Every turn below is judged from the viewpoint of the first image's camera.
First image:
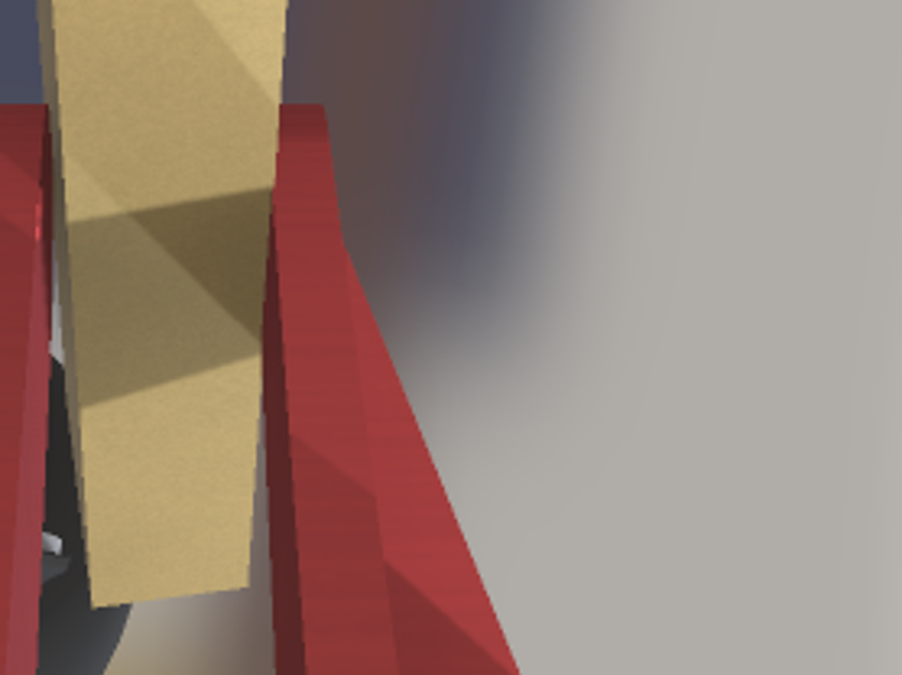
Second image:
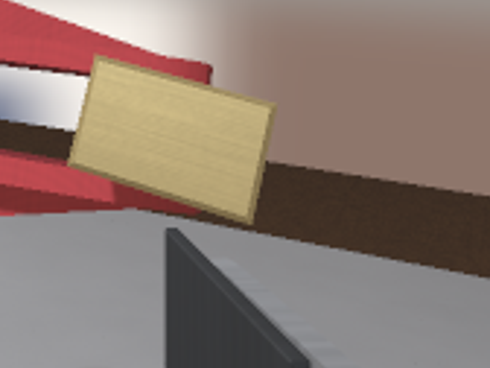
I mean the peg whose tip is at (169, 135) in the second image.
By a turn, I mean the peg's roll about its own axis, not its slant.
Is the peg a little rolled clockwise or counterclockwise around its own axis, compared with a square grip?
Counterclockwise
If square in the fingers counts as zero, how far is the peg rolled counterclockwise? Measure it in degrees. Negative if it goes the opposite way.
8
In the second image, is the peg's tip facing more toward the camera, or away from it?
Toward
